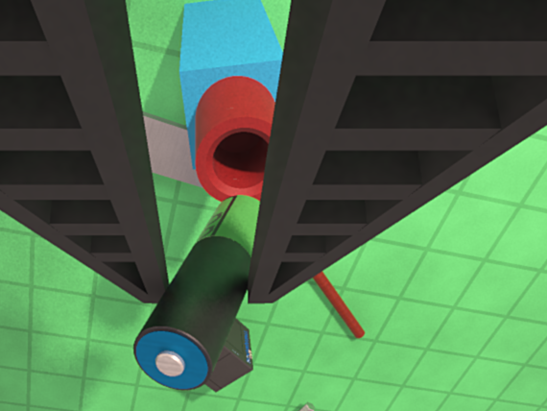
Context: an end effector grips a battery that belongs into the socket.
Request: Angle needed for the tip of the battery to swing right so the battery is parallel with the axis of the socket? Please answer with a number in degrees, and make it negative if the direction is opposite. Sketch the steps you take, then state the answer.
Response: Tip at (243, 222)
50 mm back along its center line: (171, 361)
If it were straight, that would be at (263, 376)
The difference has a component of 88.4 px left
At about 5.91 px/mm, that's 88.4 / 5.91 = 15.0 mm
Its rear end leans asin(15.0 / 50) = 17° that way, so its tip points right
Final answer: -17

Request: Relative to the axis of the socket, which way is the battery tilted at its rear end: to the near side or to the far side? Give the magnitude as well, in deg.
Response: 5 deg to the near side

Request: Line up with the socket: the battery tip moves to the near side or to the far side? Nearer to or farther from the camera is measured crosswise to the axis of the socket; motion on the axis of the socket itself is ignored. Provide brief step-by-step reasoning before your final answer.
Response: Tip at (243, 222), socket at (243, 164)
Gap along the axis ≈ 18.6 mm
Pushed straight in, it lands at (238, 185)
Its miss has a component of 20.5 px to the far side
Scale that way ≈ 3.53 px/mm
Offset = 20.5 / 3.53 = 5.8 mm
Final answer: Near side

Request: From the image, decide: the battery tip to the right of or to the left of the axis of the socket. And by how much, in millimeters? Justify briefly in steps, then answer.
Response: Tip at (243, 222), socket at (243, 164)
Gap along the axis ≈ 18.6 mm
Pushed straight in, it lands at (238, 185)
Its miss has a component of 6.9 px left
Scale that way ≈ 3.87 px/mm
Offset = 6.9 / 3.87 = 1.8 mm
Final answer: 1.8 mm left
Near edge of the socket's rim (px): (239, 134)
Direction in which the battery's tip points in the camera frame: [0.29, -0.59, 0.76]
